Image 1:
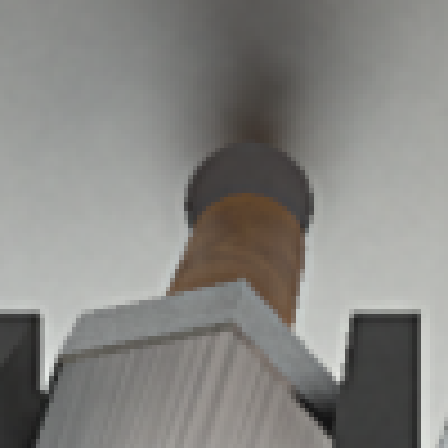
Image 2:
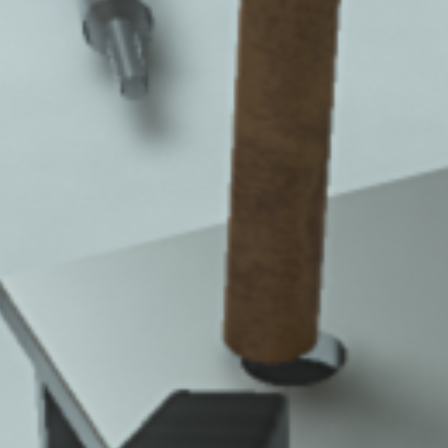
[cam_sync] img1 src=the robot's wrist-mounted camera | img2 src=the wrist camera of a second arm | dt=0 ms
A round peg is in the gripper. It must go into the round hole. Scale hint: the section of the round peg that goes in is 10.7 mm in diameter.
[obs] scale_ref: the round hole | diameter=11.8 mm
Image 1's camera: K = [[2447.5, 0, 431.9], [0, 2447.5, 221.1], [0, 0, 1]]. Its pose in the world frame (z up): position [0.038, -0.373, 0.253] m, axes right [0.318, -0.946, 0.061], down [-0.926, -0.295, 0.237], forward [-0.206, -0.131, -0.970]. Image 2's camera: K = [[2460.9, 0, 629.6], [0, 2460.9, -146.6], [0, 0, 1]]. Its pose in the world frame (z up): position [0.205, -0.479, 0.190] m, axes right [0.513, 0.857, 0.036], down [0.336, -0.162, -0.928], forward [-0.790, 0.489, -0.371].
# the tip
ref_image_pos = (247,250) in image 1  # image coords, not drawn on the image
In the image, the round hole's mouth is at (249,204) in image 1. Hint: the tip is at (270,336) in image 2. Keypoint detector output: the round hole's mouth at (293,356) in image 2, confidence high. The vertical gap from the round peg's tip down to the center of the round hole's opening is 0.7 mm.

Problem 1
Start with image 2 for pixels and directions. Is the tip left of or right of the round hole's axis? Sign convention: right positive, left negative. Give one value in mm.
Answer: -2.6
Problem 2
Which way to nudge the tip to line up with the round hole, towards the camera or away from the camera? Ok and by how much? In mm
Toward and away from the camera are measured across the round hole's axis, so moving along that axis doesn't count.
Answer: towards, 3.3 mm
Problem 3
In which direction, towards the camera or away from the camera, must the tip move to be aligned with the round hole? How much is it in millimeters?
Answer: towards, 3.3 mm
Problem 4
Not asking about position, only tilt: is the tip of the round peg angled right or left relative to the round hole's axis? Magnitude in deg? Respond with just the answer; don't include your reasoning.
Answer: left, 4°
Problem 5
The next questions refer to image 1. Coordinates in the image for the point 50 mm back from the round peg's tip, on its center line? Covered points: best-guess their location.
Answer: (206,390)
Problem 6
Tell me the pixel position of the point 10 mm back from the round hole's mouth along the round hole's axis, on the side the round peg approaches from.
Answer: (247,231)
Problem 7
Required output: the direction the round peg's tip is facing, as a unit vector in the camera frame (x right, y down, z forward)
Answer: [-0.02, -0.19, 0.98]
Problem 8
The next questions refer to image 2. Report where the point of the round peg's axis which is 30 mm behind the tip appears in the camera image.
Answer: (284,99)
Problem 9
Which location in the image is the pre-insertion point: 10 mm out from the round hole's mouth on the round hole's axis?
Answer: (292,279)
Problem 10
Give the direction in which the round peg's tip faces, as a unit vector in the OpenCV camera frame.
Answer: [-0.10, 0.92, 0.37]
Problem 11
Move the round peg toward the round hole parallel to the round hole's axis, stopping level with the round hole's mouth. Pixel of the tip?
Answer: (270,341)
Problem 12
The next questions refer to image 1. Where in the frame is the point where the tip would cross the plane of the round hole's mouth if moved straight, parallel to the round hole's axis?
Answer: (247,248)
